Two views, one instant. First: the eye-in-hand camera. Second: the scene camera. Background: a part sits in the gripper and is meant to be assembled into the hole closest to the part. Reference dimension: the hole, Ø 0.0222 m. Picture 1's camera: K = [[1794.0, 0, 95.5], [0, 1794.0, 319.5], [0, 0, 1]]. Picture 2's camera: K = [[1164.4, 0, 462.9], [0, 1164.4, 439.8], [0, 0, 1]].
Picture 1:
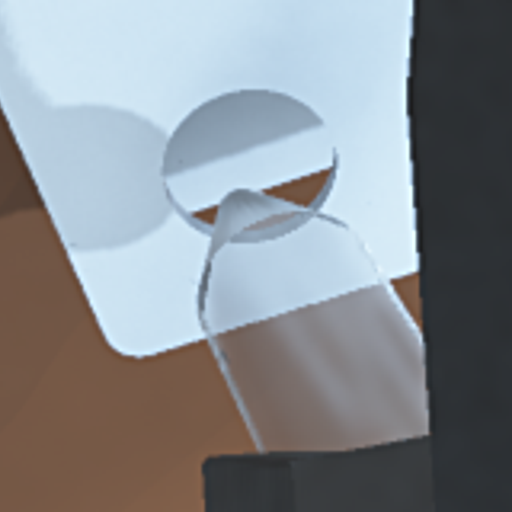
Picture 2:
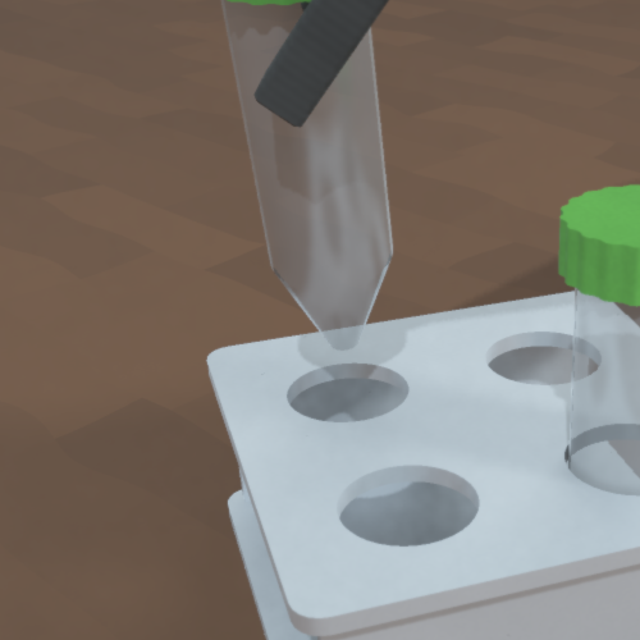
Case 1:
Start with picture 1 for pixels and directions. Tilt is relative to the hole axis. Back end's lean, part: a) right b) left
a

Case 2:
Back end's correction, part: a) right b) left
b

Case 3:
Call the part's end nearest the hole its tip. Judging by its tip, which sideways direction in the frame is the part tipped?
Left

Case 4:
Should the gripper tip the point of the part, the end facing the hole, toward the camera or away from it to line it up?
Away from it

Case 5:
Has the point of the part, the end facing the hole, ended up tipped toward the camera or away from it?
Toward the camera

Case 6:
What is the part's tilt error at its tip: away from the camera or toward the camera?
The tip is off by 3.5° toward the camera.

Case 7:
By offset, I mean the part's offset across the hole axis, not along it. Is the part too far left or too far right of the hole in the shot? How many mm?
Left, 2 mm

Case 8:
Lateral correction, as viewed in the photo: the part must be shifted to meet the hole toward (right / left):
Right

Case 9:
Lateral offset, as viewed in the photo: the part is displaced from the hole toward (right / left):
Left
